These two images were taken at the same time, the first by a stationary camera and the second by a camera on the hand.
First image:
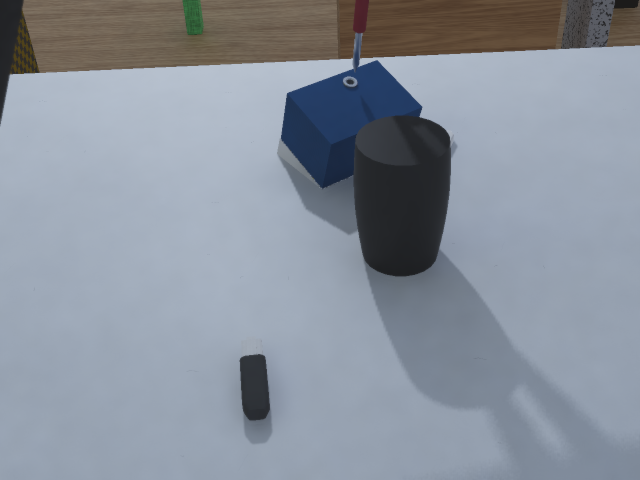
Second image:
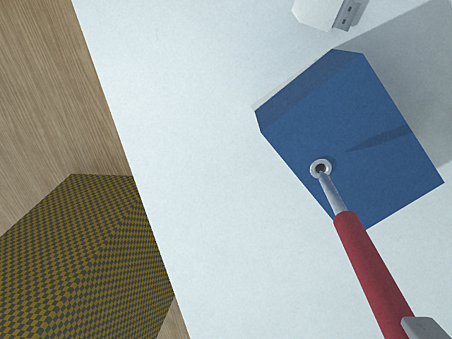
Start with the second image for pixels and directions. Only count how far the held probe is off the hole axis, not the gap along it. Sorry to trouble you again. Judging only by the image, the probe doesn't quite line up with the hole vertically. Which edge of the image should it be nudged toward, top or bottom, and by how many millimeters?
Bottom, 2.0 mm

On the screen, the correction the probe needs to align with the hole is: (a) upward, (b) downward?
(b) downward

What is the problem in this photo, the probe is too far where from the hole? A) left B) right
A

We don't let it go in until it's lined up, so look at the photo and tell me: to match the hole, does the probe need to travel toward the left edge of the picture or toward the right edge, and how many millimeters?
Toward the right edge, 2.4 mm

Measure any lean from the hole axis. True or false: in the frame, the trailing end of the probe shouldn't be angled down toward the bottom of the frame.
True

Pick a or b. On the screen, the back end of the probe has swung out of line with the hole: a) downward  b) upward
a
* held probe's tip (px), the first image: (354, 72)
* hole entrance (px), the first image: (350, 81)
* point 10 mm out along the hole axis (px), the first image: (352, 70)
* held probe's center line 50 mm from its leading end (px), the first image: (360, 14)
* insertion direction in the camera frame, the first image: [-0.13, 0.60, 0.79]
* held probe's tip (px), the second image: (320, 171)
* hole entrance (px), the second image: (321, 169)
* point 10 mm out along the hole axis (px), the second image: (326, 177)
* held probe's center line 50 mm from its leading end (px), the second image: (356, 242)
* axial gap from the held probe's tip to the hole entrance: 7.1 mm
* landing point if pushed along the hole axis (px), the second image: (316, 165)
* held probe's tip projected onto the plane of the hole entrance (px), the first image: (353, 79)
